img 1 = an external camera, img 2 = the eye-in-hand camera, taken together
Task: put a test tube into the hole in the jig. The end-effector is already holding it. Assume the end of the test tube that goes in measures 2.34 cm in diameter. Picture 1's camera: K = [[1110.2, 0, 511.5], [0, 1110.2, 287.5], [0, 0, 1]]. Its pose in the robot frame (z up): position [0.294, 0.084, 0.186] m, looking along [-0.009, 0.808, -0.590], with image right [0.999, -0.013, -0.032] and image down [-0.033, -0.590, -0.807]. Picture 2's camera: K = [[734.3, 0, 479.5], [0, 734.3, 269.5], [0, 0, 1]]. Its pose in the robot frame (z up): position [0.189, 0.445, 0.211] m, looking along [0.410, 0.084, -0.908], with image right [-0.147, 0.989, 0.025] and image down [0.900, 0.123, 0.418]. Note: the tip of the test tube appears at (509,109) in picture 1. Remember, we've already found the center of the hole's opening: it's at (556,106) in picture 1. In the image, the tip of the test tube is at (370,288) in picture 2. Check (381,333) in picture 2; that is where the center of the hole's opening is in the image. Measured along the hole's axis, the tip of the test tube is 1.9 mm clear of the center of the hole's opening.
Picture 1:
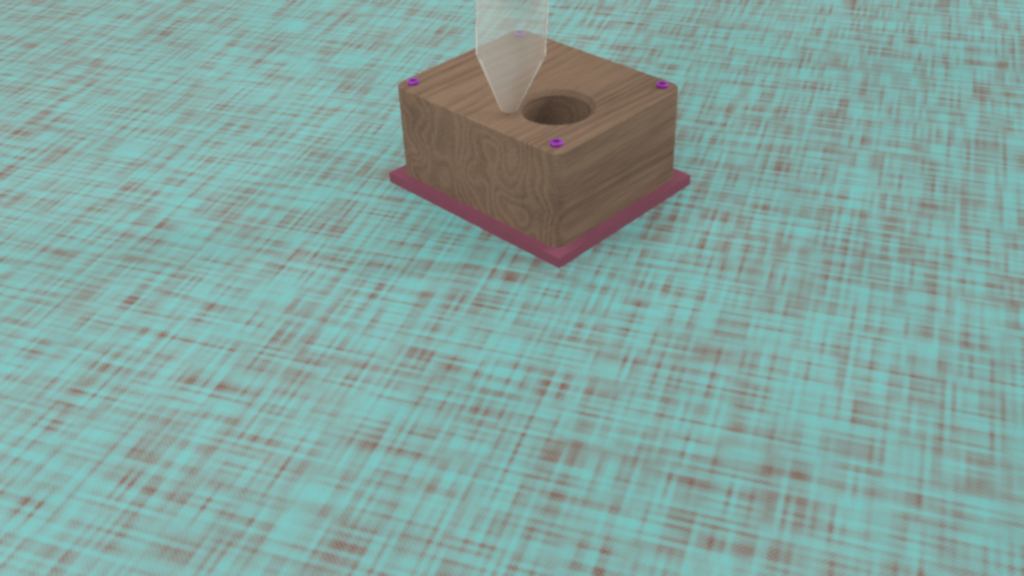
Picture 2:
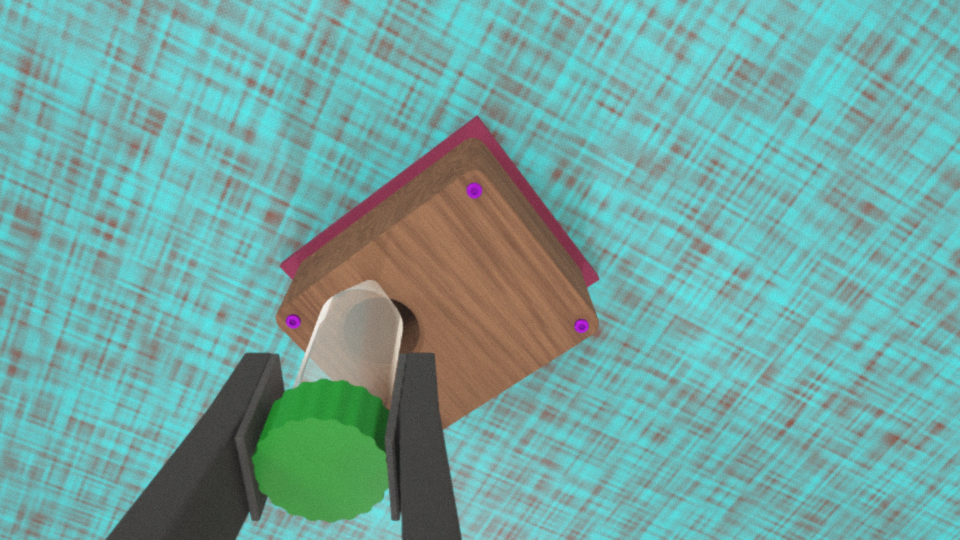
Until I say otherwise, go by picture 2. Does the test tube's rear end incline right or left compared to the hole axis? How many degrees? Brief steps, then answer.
Tip at (370,288)
50 mm back along its center line: (344,388)
If it were straight, that would be at (348,378)
The difference has a component of 2.0 px left
At about 4.14 px/mm, that's 2.0 / 4.14 = 0.5 mm
Its rear end leans asin(0.5 / 50) = 1° that way, so its tip points right
Answer: 1° left

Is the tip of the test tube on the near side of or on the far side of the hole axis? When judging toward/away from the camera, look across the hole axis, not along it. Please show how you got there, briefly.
Picture 2: tip at (370,288), hole at (381,333)
Picture 1: tip at (509,109), hole at (556,106)
Let g be the gap along the axis, d the offset away from picture 2's camera, and s the offset to the right in picture 2
s ≈ -6.1 mm
In picture 2 it looks -13.0 mm out along the axis: 0.5 g + 0.86 d + 0.02 s = -13.0
In picture 1 it looks -0.6 mm out along the axis: 0.89 g - 0.03 d + 0.45 s = -0.6
Solving: g = 1.9 mm, d = -16.1 mm
Answer: near side

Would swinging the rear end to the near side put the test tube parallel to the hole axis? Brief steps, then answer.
Tip at (370,288)
50 mm back along its center line: (344,388)
If it were straight, that would be at (348,378)
The difference has a component of 10.8 px to the far side
At about 3.44 px/mm, that's 10.8 / 3.44 = 3.1 mm
Its rear end leans asin(3.1 / 50) = 4° that way, so its tip points to the near side
Answer: yes
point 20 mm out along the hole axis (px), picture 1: (555,53)
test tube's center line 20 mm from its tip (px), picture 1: (510,55)
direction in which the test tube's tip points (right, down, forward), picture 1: [-0.03, 0.80, 0.60]
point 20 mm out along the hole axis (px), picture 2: (374,367)
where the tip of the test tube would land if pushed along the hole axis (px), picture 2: (371,285)
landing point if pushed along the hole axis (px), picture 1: (509,114)

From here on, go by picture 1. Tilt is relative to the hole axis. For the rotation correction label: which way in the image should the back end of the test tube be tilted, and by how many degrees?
Left, 4°

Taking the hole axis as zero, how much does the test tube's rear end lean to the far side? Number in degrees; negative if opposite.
-1
